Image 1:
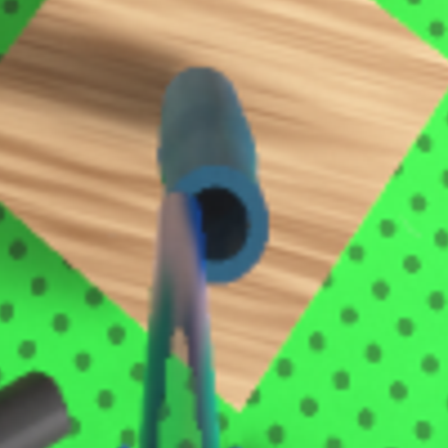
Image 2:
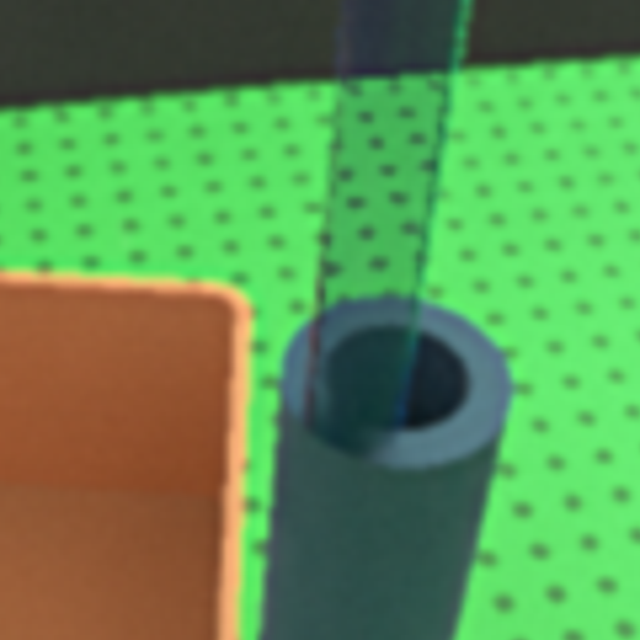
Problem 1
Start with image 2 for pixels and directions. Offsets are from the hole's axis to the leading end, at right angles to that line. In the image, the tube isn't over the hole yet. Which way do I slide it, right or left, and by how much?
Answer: Right, 2.5 mm
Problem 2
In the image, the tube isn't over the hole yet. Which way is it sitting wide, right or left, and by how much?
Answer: Left, 2.5 mm
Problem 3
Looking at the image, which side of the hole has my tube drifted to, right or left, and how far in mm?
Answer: Left, 2.5 mm
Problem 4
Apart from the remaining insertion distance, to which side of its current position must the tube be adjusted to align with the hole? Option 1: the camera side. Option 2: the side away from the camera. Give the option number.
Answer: 2
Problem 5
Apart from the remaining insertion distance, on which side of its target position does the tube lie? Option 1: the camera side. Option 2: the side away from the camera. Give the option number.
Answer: 1
